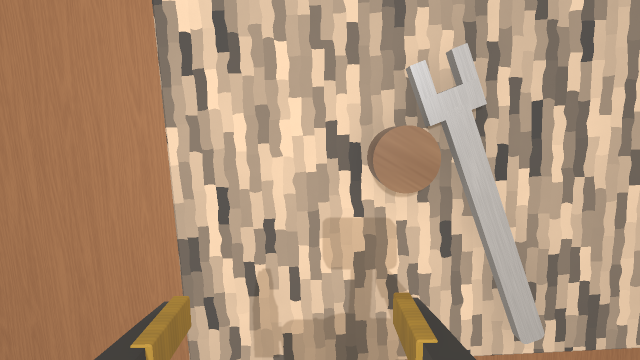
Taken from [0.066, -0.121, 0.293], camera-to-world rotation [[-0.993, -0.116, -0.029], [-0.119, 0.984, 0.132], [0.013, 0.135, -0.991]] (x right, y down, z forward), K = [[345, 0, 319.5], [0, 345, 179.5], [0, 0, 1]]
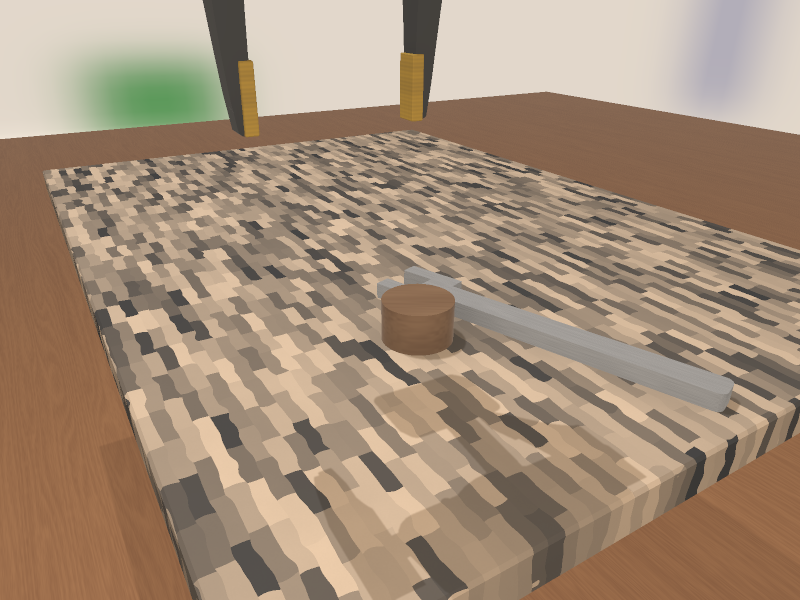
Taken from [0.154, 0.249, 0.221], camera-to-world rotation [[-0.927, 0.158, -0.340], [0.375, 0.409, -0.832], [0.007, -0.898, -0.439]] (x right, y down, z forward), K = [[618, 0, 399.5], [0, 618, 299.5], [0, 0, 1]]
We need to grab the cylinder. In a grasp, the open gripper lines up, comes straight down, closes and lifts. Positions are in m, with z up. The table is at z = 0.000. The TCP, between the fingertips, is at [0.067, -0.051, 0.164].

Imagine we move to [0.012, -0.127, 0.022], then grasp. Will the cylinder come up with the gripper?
No
